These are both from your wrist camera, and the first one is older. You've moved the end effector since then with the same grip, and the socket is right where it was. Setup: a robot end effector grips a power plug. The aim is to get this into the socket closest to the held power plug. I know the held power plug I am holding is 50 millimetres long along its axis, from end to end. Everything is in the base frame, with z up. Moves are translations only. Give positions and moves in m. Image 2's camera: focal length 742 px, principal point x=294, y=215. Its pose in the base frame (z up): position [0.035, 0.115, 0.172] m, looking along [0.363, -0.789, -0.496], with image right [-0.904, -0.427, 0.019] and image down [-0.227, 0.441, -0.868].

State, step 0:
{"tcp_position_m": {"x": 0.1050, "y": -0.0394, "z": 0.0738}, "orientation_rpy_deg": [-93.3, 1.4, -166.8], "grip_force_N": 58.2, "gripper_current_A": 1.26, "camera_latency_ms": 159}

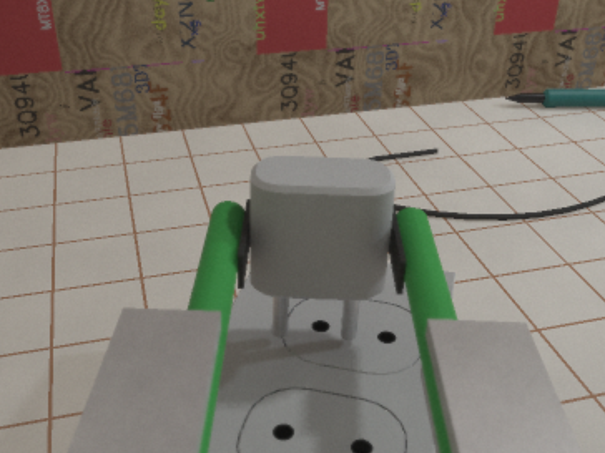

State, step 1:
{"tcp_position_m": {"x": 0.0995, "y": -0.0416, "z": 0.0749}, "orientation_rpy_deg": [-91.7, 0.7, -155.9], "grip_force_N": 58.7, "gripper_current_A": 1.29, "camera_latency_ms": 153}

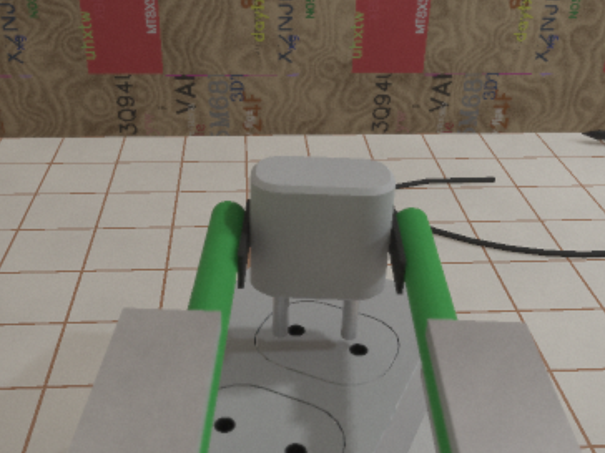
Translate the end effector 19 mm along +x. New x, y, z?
{"x": 0.1185, "y": -0.0416, "z": 0.0749}

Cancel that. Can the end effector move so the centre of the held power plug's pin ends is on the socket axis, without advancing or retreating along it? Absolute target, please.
{"x": 0.0968, "y": -0.0446, "z": 0.0749}

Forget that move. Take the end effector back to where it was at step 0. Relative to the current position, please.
{"x": 0.0055, "y": 0.0022, "z": -0.0011}
